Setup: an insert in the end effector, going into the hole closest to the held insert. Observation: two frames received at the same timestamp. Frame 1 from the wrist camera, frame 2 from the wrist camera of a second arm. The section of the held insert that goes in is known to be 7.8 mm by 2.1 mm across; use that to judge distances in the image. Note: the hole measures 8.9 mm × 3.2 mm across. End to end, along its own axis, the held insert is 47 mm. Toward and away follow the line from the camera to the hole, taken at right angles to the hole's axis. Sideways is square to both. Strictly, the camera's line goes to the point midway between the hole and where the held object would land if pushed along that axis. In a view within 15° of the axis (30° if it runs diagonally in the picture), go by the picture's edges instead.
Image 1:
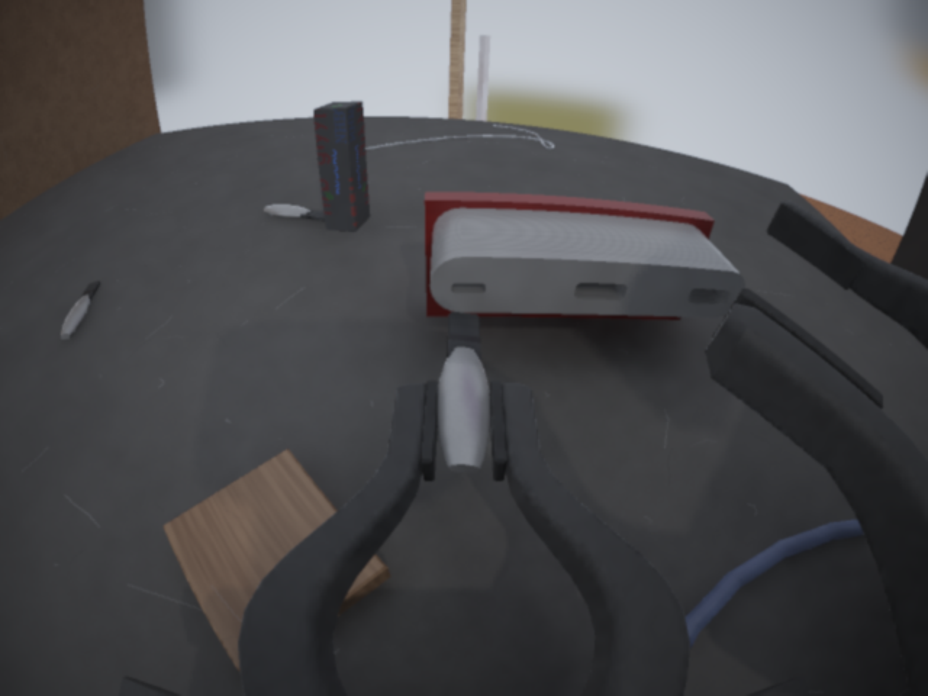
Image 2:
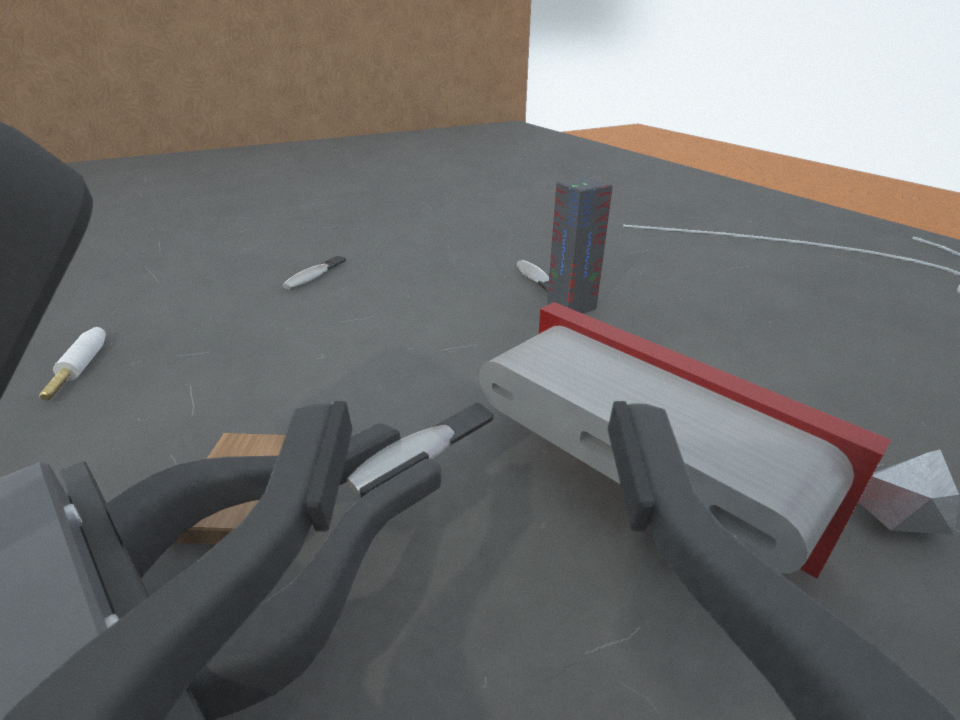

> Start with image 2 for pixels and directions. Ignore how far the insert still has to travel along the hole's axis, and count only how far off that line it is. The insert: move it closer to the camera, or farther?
Closer

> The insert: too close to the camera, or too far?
Too far

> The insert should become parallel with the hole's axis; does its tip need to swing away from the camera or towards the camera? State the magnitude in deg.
Away, 1 degree

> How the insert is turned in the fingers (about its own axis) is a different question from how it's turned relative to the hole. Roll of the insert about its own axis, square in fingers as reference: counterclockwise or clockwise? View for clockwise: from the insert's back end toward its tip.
Clockwise

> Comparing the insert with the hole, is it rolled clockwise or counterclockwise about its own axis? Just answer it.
Clockwise

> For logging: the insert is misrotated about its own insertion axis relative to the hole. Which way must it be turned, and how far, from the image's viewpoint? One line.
counterclockwise 7 degrees

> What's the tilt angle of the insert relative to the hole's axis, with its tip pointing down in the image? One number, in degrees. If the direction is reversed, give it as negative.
1

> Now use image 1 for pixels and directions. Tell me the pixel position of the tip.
(464, 315)

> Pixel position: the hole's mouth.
(468, 288)

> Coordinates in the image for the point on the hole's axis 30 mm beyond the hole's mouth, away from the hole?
(474, 366)

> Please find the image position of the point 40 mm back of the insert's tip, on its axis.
(464, 440)

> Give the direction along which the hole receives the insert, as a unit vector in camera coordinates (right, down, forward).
[-0.03, -0.65, 0.76]

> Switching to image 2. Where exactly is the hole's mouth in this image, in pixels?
(502, 392)

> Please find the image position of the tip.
(486, 410)

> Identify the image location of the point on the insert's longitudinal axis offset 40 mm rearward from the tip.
(374, 474)

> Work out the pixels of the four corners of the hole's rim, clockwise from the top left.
(492, 381), (513, 394), (513, 402), (492, 390)

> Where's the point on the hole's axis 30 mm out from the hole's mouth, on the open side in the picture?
(426, 437)

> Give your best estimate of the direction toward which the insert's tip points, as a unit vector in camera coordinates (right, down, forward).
[0.73, -0.36, 0.57]

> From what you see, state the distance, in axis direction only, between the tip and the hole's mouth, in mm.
5.7 mm

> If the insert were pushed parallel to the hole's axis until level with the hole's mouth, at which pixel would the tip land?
(499, 402)

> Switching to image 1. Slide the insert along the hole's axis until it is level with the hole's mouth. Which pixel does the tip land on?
(463, 302)

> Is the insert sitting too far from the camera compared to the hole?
Yes

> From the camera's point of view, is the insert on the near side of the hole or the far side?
The far side.
